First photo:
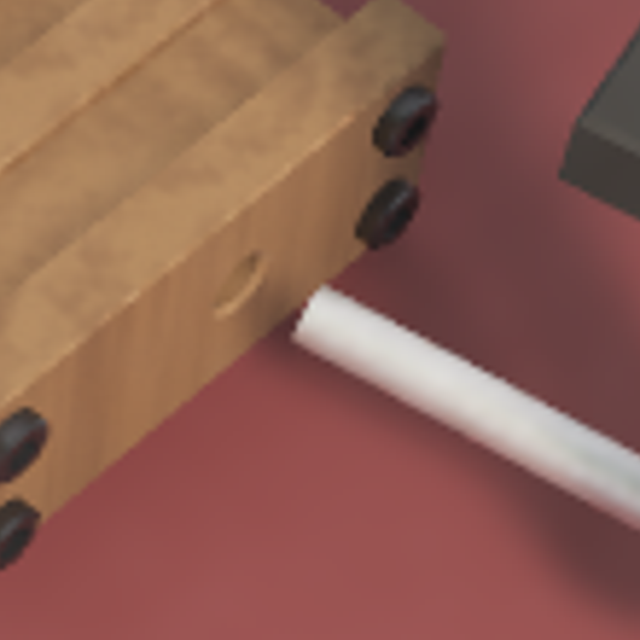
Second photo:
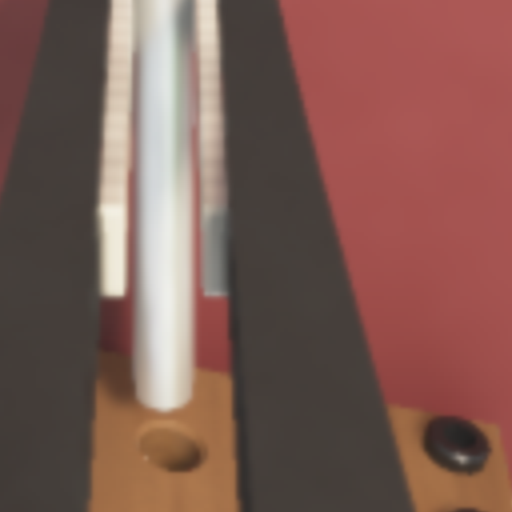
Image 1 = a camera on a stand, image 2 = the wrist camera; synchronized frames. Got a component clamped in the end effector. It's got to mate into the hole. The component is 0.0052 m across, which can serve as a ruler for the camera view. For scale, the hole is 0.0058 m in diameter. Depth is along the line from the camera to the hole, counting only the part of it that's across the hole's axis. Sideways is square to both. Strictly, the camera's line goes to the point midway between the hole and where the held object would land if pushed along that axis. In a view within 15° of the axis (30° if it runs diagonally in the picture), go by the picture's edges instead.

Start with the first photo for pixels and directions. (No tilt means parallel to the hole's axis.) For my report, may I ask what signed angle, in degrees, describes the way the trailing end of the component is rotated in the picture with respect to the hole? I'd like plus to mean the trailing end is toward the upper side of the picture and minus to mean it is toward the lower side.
+10°
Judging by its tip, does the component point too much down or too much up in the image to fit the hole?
down
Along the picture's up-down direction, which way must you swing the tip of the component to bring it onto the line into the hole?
Upward
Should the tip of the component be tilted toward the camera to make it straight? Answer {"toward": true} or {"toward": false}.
{"toward": false}
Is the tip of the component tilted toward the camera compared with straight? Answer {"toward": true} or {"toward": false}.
{"toward": true}
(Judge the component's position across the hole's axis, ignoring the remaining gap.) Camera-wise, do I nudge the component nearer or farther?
nearer
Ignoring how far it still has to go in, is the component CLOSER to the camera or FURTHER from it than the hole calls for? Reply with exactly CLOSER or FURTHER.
FURTHER
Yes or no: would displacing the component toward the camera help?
Yes
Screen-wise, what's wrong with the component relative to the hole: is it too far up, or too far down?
It's too far up on the screen.
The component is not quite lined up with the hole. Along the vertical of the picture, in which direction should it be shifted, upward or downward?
Downward
